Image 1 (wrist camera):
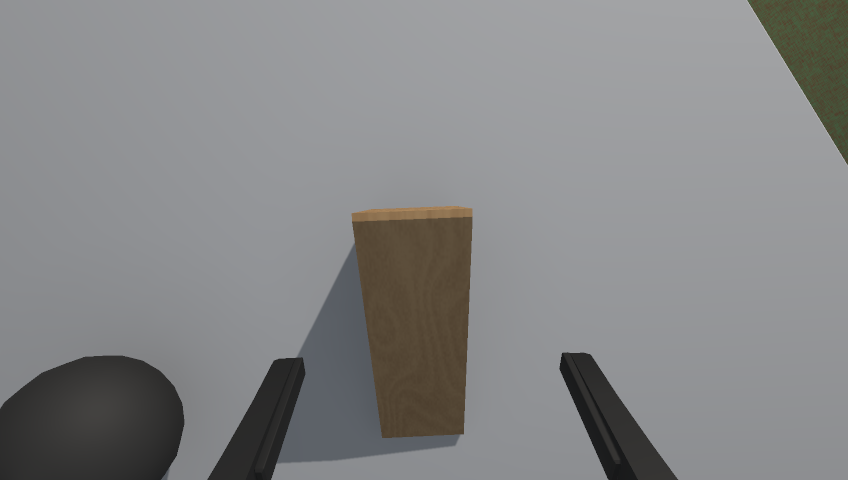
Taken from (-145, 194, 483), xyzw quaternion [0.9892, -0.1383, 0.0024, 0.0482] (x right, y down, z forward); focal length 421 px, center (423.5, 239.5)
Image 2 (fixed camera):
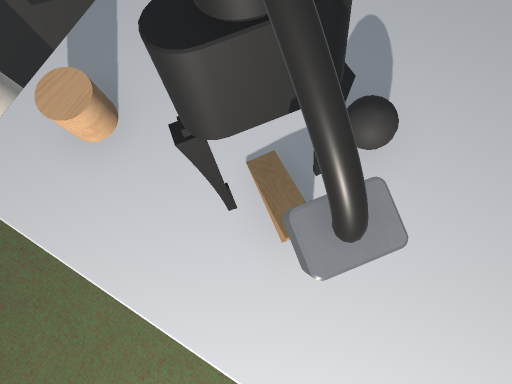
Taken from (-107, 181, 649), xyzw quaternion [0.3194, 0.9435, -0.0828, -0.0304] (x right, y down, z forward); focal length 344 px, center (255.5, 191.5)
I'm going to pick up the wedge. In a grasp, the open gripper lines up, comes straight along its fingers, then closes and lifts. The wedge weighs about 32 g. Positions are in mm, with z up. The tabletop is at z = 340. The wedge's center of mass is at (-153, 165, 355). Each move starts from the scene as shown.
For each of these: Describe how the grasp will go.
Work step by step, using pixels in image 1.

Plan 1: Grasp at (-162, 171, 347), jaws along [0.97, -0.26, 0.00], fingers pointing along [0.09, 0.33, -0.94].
Open fingertips: (280, 283) and (490, 280)
Their height above the table: 7 mm
Way in: clear.
The fingers overlap it by 23 mm from their tips.
Width at the pads: 28 mm
Once gripped, the pads press on it head-on.
Weight: about 32 g
Center of mass: (416, 299)
The pads can hold that.
Answer: It's held firmly, and lifts cleanly.

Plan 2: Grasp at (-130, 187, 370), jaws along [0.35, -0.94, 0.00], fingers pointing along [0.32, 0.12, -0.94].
Open fingertips: (400, 104) and (550, 311)
Their height above the table: 30 mm
Way in: clear.
The fingers overlap it by 16 mm from their tips.
They meet a corner or a slope.
That's too steep for friction to hold.
Answer: It slips out as the fingers close.
